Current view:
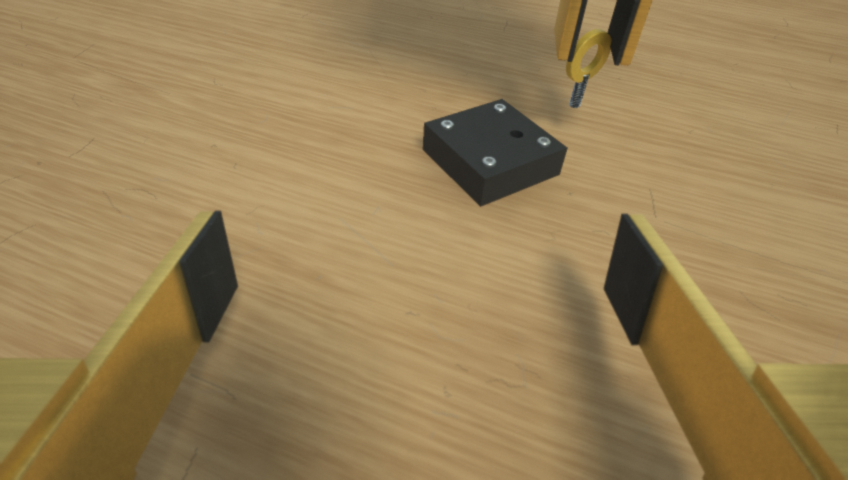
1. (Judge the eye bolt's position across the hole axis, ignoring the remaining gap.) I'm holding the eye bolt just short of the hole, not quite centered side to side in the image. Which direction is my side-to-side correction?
Leftward.

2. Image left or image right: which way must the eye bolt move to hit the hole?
Image left

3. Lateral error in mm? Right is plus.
16 mm

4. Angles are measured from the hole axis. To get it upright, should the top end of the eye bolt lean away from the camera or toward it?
away

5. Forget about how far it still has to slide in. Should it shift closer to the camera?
Yes

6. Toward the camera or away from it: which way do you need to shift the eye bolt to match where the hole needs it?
Toward

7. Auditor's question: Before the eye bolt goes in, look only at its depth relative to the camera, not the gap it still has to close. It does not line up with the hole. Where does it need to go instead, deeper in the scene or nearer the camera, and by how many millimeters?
Nearer the camera, 25 mm
